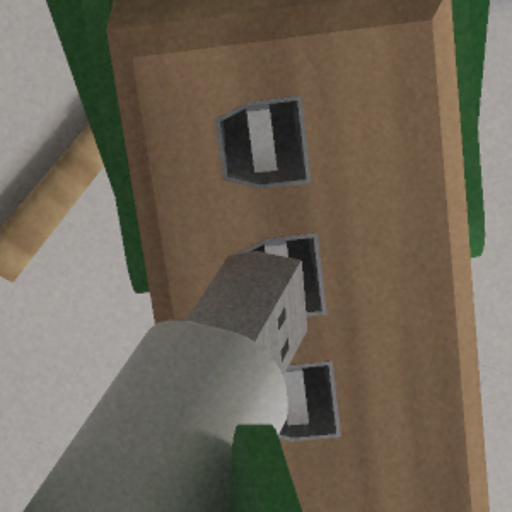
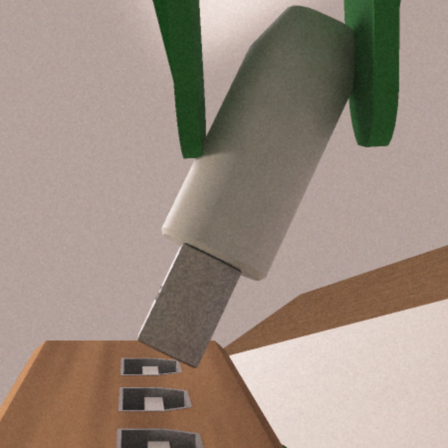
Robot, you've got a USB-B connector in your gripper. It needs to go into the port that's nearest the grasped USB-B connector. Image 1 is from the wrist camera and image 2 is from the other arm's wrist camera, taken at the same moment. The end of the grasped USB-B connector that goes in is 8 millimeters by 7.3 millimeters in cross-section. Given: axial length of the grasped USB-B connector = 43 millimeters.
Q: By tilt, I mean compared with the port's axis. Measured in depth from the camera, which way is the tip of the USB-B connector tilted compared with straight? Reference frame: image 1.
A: Toward the camera

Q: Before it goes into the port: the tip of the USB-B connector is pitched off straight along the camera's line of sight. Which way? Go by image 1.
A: Toward the lens

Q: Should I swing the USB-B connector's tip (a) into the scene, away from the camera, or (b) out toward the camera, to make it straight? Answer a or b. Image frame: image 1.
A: a

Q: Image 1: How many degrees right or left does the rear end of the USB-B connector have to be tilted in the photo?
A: 26° right.

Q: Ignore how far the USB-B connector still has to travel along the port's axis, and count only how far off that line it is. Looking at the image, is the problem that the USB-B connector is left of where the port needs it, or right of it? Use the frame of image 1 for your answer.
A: It's left of it.

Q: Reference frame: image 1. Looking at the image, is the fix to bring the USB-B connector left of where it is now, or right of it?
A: The fix is to bring it right.

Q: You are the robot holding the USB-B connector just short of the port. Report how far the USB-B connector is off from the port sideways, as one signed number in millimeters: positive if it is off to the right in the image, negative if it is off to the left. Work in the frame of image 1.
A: -1 mm

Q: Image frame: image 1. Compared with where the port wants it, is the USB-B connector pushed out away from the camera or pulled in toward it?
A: Pulled in

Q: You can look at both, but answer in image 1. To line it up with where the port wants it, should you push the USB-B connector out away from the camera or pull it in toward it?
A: Push out

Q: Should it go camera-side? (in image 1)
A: No.

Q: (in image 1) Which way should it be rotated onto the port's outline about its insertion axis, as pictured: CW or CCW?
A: CCW

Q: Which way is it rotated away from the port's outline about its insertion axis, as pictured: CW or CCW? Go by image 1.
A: CW

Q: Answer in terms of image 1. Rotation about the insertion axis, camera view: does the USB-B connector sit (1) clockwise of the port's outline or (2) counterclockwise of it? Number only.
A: 1
